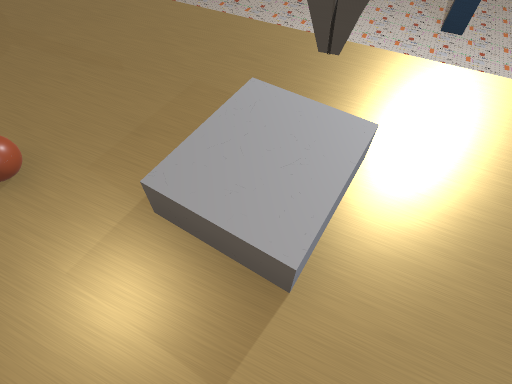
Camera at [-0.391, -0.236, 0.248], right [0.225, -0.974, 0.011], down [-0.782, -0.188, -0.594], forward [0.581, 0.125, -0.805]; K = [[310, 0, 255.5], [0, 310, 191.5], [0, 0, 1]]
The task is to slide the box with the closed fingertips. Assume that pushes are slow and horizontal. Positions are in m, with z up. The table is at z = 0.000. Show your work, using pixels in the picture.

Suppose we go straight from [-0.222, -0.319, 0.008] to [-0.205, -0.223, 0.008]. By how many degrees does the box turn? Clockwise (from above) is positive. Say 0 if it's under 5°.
Center of mass: [268, 168]
Path: [384, 220] to [282, 186]
Looking along the push, its line passes 0.003 m left of the center of mass.
That leaves almost no lever to turn it.
Answer: 0
